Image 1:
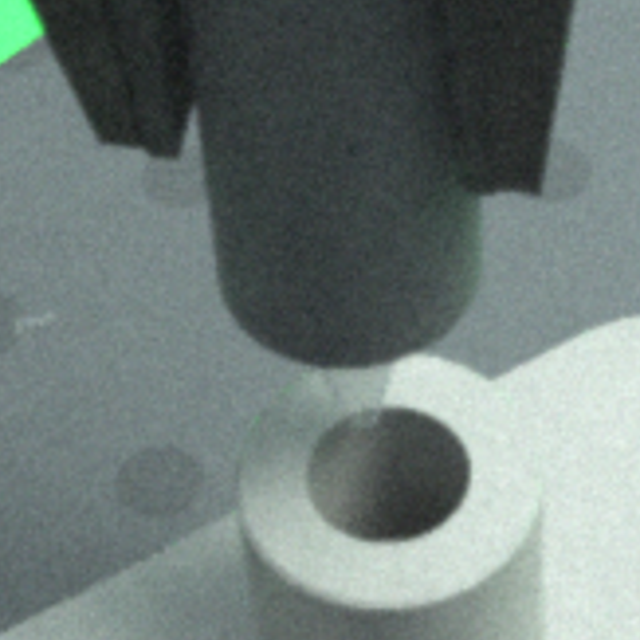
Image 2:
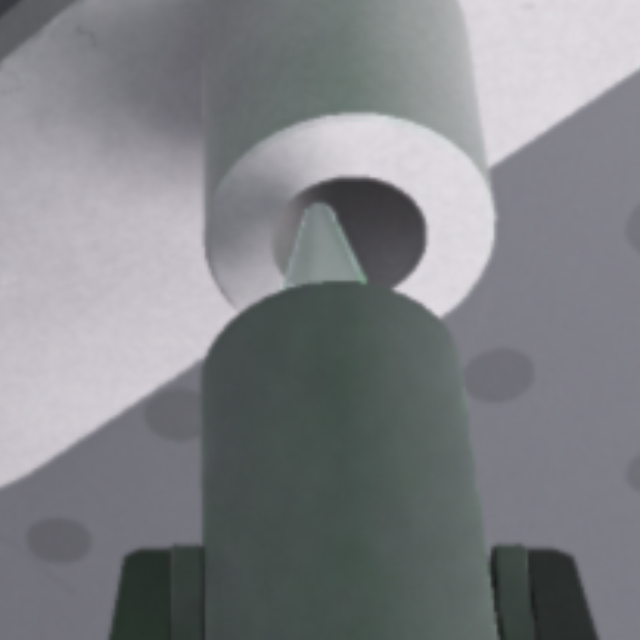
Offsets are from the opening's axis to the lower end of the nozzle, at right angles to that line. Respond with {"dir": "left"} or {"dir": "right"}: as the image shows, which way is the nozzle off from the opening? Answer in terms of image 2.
{"dir": "left"}
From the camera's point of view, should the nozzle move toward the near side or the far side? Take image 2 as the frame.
Toward the far side.
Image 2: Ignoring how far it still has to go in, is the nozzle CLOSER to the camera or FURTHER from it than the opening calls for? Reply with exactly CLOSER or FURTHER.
CLOSER
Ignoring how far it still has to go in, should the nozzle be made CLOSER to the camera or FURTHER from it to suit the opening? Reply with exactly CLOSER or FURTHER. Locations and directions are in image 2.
FURTHER
